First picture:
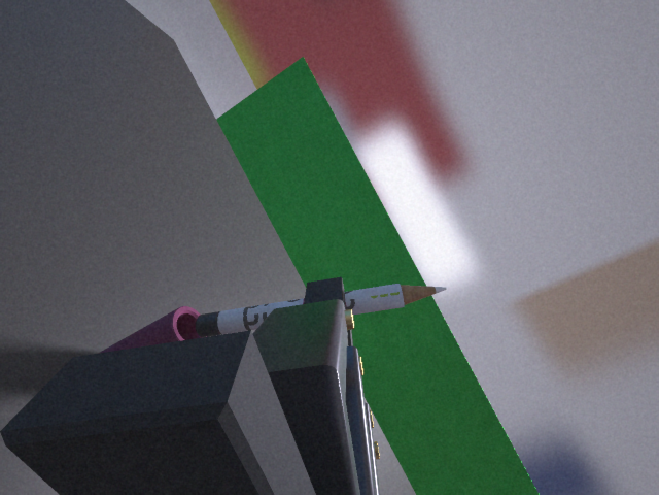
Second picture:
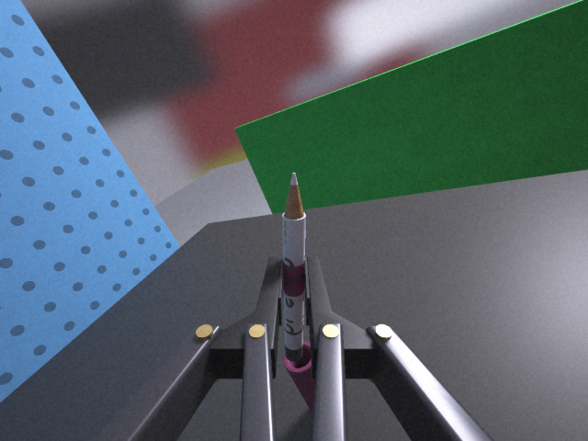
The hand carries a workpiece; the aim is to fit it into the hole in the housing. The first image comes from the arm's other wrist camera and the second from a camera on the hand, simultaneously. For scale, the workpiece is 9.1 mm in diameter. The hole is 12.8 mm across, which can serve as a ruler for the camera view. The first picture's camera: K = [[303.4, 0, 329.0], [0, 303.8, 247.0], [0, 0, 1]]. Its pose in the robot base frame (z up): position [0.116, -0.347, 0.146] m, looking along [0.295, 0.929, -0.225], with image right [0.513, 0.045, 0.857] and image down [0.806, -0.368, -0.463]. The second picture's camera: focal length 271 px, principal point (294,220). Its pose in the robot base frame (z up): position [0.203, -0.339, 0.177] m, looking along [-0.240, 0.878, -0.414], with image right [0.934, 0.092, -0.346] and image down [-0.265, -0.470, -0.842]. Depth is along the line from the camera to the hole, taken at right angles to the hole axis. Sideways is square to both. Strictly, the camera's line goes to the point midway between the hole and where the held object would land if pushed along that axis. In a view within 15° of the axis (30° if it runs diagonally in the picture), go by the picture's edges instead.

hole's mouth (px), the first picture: (190,326)
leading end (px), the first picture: (199,326)
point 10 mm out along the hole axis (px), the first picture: (209,316)
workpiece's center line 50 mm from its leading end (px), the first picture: (322,307)
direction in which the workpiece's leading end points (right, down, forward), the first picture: [-0.98, 0.17, 0.08]
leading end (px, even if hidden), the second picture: (293,355)
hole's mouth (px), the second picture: (299,356)
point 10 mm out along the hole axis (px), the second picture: (293,344)
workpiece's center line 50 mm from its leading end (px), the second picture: (293,278)
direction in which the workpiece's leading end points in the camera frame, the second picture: [0.00, 0.89, 0.45]
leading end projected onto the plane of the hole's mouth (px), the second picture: (298,364)
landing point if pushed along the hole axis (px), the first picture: (185,333)
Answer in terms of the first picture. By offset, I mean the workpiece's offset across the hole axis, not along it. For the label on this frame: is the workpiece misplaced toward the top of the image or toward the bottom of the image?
Bottom
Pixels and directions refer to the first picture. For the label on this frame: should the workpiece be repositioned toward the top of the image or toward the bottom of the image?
Top
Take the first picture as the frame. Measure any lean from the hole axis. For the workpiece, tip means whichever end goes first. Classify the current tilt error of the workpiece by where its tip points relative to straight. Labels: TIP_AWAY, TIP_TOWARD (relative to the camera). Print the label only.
TIP_TOWARD
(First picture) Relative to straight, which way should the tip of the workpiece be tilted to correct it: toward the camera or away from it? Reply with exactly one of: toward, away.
away
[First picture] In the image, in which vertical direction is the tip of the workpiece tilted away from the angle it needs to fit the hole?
Up
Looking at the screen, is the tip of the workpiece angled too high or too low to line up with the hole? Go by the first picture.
Too high
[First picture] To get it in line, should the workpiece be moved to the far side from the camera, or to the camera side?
To the far side from the camera, 4.5 mm.
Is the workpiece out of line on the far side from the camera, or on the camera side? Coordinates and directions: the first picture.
On the camera side, 4.5 mm.
